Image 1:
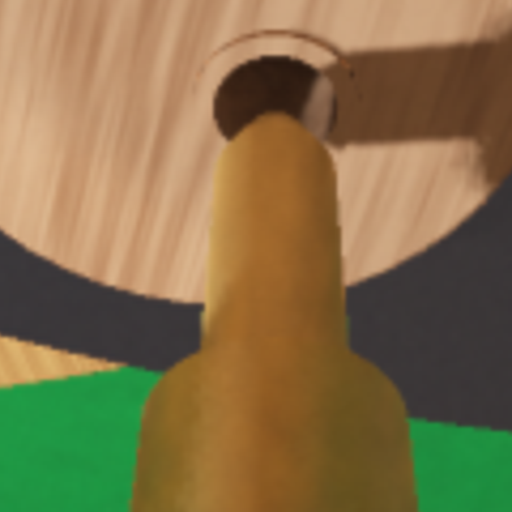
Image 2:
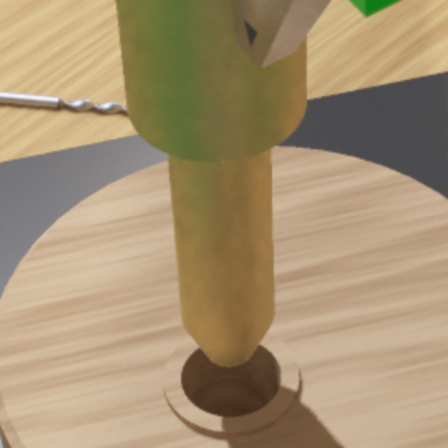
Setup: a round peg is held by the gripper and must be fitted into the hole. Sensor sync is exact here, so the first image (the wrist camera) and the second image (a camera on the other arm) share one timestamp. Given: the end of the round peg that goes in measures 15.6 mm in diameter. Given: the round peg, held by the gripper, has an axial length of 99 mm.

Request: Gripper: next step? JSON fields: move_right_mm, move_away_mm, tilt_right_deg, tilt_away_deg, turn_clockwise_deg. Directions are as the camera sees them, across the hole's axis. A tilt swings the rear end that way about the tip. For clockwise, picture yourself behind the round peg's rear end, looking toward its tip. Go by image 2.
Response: {"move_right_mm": 0.0, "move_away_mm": 0.0, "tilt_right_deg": 0, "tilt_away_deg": 0, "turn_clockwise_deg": 0}
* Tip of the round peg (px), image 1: [275, 138]
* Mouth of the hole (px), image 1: [275, 109]
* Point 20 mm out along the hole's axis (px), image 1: [275, 189]
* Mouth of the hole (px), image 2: [231, 376]
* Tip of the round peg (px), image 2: [229, 348]
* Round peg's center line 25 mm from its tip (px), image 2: [224, 247]
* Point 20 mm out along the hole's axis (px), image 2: [227, 300]
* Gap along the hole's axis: 8 mm
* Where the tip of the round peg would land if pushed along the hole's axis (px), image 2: [231, 376]
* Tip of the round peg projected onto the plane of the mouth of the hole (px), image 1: [275, 109]
